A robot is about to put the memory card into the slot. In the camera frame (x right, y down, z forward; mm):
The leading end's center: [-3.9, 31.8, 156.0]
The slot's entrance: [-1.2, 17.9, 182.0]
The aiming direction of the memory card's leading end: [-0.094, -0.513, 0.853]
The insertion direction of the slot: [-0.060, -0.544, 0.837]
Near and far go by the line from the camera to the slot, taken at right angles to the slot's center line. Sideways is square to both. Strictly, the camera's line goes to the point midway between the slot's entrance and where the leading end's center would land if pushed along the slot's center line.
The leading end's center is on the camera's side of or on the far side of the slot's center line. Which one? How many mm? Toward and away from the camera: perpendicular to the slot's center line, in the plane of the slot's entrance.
camera's side, 2.7 mm

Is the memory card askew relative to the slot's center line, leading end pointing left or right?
left

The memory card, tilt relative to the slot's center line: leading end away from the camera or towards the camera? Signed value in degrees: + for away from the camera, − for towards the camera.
+2

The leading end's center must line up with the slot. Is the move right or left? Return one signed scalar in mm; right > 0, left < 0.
+4.3
